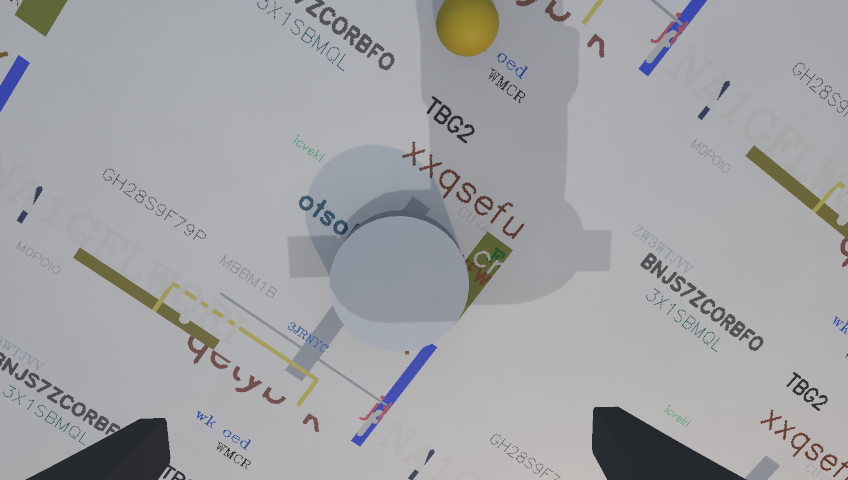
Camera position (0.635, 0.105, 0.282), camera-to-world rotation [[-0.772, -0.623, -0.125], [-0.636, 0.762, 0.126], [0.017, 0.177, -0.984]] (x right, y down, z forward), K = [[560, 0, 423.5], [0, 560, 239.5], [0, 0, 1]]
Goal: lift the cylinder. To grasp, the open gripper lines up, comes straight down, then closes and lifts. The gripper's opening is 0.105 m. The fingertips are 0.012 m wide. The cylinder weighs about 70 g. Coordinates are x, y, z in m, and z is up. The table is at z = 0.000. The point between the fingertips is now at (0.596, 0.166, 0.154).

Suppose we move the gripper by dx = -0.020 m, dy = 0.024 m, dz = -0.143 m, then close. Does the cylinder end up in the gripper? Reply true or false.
false

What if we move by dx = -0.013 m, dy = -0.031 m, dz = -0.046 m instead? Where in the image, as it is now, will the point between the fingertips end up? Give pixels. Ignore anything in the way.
(481, 316)

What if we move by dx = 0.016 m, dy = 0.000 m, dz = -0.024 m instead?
(343, 357)

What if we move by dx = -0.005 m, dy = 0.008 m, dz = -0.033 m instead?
(382, 407)

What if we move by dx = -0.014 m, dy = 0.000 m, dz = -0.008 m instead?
(424, 449)

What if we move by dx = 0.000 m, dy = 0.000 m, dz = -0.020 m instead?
(385, 397)

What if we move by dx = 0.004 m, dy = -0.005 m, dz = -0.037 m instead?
(388, 355)

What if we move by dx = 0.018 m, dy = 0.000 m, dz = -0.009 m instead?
(329, 375)
